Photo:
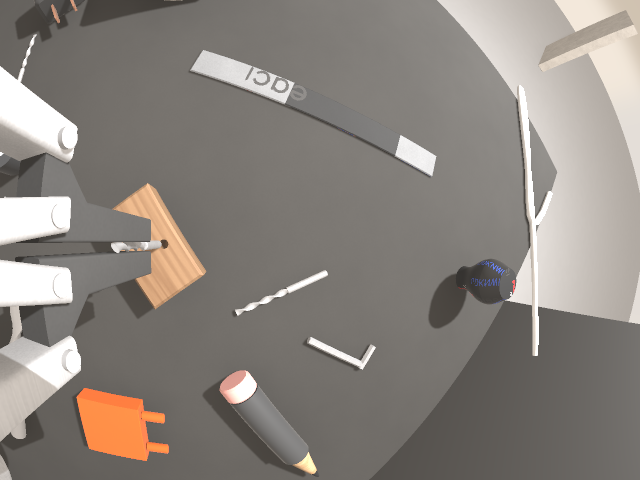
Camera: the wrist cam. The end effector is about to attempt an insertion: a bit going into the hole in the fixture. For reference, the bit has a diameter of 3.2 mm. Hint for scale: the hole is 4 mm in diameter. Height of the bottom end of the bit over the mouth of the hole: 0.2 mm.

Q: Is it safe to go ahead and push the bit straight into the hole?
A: No. Shift the bit 2.5 mm right. Then push it straight in.
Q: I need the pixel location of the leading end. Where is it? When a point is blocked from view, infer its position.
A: x=158, y=244
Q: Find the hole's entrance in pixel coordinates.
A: x=163, y=244
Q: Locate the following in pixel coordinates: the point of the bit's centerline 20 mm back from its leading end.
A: x=145, y=245
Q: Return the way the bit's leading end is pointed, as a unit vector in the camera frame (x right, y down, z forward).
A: [-0.31, 0.00, 0.95]
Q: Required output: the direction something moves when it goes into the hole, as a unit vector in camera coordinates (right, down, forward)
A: [-0.31, 0.00, 0.95]
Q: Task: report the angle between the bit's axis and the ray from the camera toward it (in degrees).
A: 14
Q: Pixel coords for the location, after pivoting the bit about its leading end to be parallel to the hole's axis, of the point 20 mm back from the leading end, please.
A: x=145, y=245
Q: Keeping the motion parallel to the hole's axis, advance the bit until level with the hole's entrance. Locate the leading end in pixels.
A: x=158, y=244
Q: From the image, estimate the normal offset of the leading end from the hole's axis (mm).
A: 2.5
